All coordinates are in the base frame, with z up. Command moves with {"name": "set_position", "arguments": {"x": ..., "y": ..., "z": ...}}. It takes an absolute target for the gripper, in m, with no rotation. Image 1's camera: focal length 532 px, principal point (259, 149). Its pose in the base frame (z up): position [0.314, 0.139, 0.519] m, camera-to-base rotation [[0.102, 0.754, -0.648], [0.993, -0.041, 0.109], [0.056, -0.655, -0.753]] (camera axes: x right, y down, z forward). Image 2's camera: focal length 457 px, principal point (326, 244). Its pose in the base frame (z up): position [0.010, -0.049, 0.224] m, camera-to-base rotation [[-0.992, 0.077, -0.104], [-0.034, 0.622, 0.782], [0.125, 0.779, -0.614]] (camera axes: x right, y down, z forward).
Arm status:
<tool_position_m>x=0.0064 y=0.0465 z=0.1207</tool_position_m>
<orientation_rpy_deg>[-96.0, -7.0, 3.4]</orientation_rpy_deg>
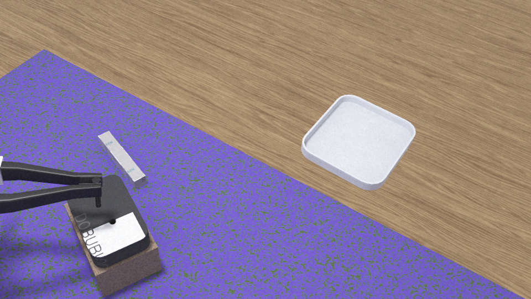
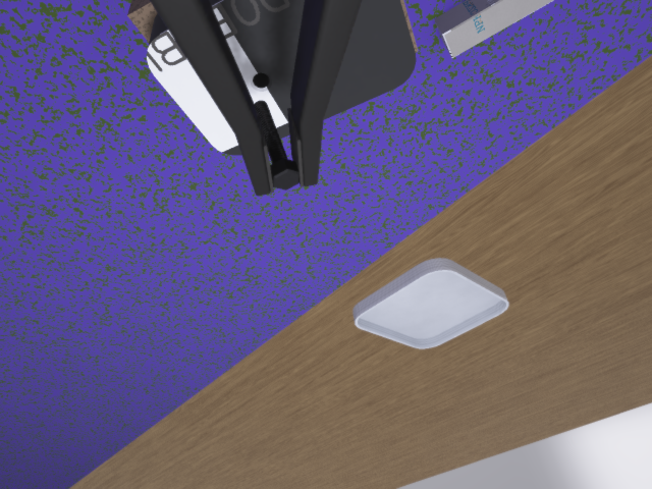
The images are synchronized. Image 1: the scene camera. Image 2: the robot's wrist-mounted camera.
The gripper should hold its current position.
{"name": "set_position", "arguments": {"x": 0.0064, "y": 0.0465, "z": 0.1207}}
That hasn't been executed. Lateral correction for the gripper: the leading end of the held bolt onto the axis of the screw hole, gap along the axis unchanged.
{"name": "set_position", "arguments": {"x": 0.0057, "y": 0.0553, "z": 0.1207}}
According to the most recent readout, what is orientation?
[-96.0, -7.0, 3.4]
